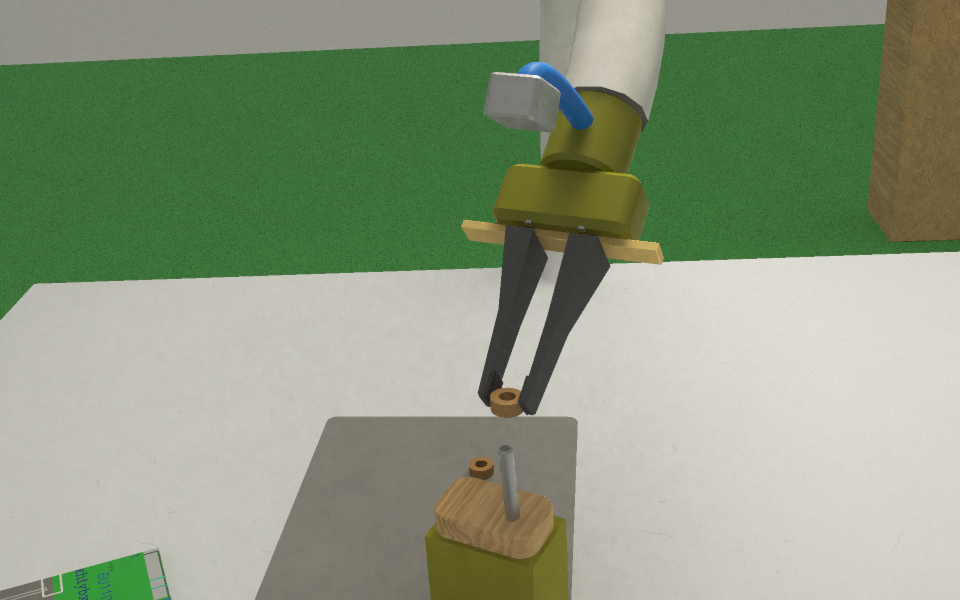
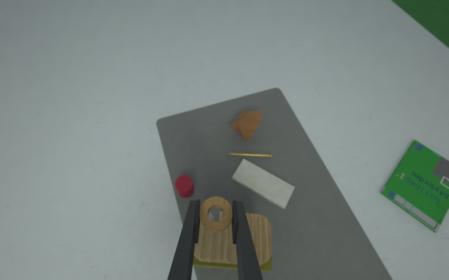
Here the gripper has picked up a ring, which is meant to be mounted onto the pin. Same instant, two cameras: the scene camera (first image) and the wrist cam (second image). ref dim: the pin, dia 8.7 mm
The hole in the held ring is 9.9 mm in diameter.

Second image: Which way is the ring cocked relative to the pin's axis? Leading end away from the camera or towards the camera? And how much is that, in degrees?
Away, 6.1 degrees
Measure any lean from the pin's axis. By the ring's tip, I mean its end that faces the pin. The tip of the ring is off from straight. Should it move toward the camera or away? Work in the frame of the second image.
toward
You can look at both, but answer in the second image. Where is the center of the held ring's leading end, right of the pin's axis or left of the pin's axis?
Right
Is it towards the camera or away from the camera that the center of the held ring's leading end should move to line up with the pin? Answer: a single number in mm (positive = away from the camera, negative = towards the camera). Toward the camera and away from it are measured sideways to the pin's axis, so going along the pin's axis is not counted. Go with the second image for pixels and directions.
+11
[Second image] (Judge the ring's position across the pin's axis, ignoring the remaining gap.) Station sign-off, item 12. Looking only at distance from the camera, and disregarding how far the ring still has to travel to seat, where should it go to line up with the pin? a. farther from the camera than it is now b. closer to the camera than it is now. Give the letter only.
a
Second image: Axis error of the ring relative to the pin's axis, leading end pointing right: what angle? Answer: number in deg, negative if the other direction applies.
+1.8
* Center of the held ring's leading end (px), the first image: (507, 409)
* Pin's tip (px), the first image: (505, 448)
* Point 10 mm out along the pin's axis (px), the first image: (503, 434)
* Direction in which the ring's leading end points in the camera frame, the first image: [0.03, 0.90, 0.43]
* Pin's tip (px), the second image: (214, 208)
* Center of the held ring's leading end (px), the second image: (216, 215)
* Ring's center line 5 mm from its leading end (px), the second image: (216, 214)
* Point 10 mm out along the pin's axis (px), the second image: (214, 203)
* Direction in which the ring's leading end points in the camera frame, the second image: [0.01, 0.47, 0.88]
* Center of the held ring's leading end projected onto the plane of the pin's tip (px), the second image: (215, 224)
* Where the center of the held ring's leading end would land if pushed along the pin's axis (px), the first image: (510, 436)
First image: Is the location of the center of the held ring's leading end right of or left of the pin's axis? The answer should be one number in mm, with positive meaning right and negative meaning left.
+4
